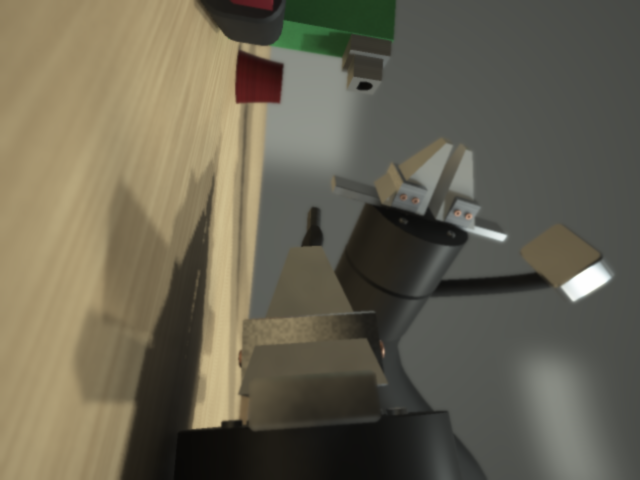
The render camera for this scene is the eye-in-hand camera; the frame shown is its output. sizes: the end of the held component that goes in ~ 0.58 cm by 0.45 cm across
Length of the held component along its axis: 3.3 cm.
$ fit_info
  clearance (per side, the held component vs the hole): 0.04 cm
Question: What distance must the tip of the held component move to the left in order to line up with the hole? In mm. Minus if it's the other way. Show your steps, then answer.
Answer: Tip at [313, 210], hole at [363, 86]
Gap along the axis ≈ 45.3 mm
Pushed straight in, it lands at [322, 90]
Its miss has a component of 40.5 px to the left
Scale that way ≈ 2.74 px/mm
Offset = 40.5 / 2.74 = 14.8 mm
Answer: -14.8
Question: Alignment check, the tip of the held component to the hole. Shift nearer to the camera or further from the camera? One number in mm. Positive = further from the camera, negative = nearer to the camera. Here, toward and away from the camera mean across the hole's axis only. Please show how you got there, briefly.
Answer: Tip at [313, 210], hole at [363, 86]
Gap along the axis ≈ 45.3 mm
Pushed straight in, it lands at [322, 90]
Its miss has a component of 6.5 px further from the camera
Scale that way ≈ 1.37 px/mm
Offset = 6.5 / 1.37 = 4.7 mm
Answer: -4.7
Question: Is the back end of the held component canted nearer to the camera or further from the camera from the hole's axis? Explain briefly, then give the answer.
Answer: If it were straight, the held component would be seen about 81° from end-on
It's seen about 59° from end-on
Its back end leans 81 - 59 = 22° nearer to the camera, so its tip points further from the camera
Answer: nearer
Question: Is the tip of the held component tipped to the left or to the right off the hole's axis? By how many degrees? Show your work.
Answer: Tip at [313, 210]
10 mm back along its center line: [312, 235]
If it were straight, that would be at [311, 238]
The difference has a component of 1.1 px to the right
At about 2.8 px/mm, that's 1.1 / 2.8 = 0.4 mm
Its back end leans asin(0.4 / 10) = 2° that way, so its tip points to the left
Answer: 2° left
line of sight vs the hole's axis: 62°
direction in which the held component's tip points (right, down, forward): [0.04, -0.90, 0.44]
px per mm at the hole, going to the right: 2.8
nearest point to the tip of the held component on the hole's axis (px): [355, 211]
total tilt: 22°
